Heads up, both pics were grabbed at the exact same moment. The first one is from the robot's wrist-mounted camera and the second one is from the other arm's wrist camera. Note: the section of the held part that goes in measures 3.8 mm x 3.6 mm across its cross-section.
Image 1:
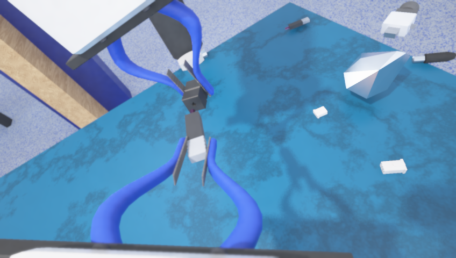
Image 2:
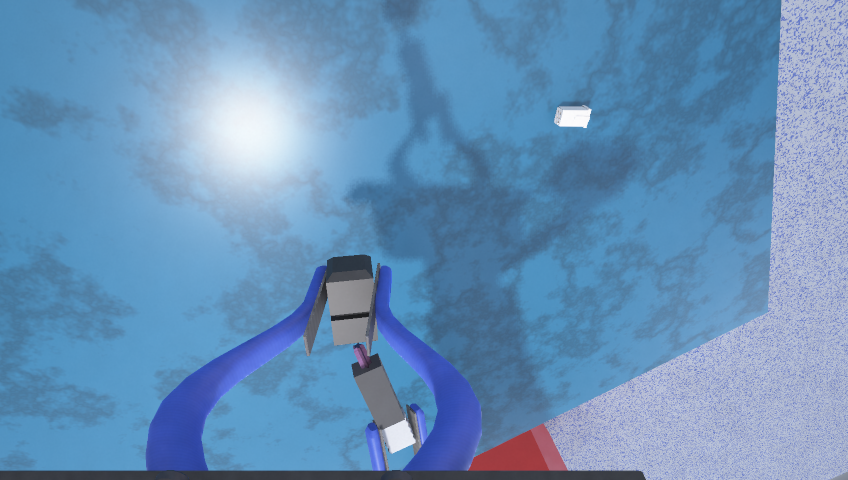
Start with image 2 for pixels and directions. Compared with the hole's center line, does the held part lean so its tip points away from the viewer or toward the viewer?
Away
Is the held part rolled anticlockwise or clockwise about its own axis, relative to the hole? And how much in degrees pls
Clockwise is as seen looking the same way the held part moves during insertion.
Can't tell exactly from this view: somewhere between 21° clockwise and 10° anticlockwise. A closer look or another angle would help.
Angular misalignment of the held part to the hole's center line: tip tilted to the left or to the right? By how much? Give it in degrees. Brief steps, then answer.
Tip at [357, 345]
30 mm back along its center line: [387, 411]
If it were straight, that would be at [364, 413]
The difference has a component of 23.1 px to the right
At about 2.94 px/mm, that's 23.1 / 2.94 = 7.9 mm
Its back end leans asin(7.9 / 30) = 15° that way, so its tip points to the left
Final answer: Left, 15°
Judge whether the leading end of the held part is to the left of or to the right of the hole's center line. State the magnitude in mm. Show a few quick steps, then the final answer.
Tip at [357, 345], hole at [355, 330]
Gap along the axis ≈ 5.9 mm
Pushed straight in, it lands at [355, 330]
Its miss has a component of 0.1 px to the left
Scale that way ≈ 3.3 px/mm
Offset = 0.1 / 3.3 = 0.0 mm
Final answer: 0.0 mm
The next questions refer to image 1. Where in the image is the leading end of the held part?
[192, 110]
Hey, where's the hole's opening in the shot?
[193, 104]
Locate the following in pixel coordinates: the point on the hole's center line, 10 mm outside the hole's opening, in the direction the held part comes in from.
[191, 114]
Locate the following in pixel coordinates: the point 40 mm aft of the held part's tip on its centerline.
[197, 149]
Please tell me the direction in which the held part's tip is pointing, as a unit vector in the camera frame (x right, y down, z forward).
[-0.19, -0.60, 0.77]
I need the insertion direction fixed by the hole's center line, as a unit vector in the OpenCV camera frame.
[0.04, -0.72, 0.69]
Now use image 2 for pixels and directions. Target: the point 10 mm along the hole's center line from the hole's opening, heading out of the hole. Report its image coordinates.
[358, 355]
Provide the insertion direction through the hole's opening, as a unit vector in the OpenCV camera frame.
[-0.01, -0.89, -0.46]
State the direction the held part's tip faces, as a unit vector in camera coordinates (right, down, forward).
[-0.28, -0.86, -0.43]
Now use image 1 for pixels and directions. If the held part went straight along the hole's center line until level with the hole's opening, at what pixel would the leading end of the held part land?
[193, 104]
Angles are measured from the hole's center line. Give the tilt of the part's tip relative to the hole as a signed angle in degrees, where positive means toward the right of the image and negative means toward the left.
-11°
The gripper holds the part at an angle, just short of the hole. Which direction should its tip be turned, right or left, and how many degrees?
Right, 11 degrees
